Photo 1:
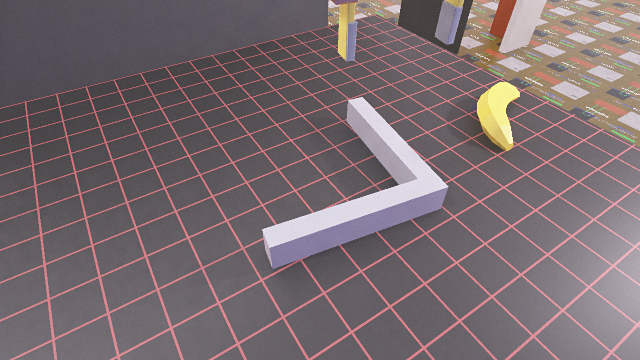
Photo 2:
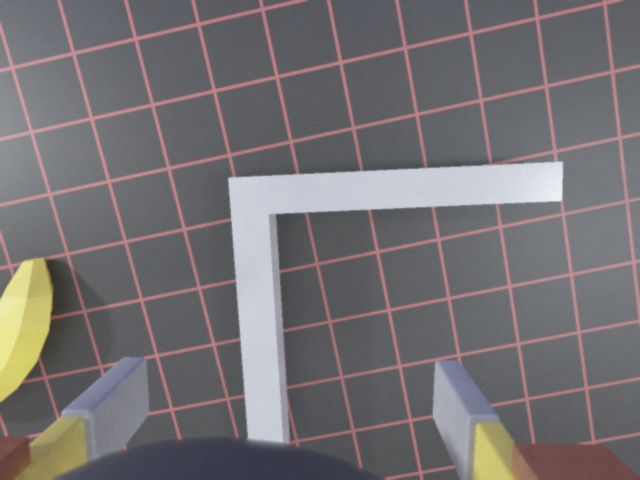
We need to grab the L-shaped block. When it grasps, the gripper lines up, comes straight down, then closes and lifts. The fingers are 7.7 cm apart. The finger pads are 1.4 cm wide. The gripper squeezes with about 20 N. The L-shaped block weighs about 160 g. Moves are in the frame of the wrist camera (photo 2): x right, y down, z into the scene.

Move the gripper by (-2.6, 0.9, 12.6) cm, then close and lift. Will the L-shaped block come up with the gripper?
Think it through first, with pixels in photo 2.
Open fingertips: (191, 326) and (328, 328)
Their height above the table: 1.7 cm
Way in: clear.
The fingers overlap it by 1.2 cm from their tips.
Width at the pads: 1.9 cm
Once gripped, the pads press on it head-on.
Weight: about 160 g
Center of mass: (329, 259), 5.4 cm horizontally from the middle of where it's gripped
The pads can hold that.
Answer: Yes.

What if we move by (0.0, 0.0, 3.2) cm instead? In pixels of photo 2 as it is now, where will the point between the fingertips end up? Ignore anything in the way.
(296, 355)

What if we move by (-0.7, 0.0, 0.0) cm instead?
(263, 387)
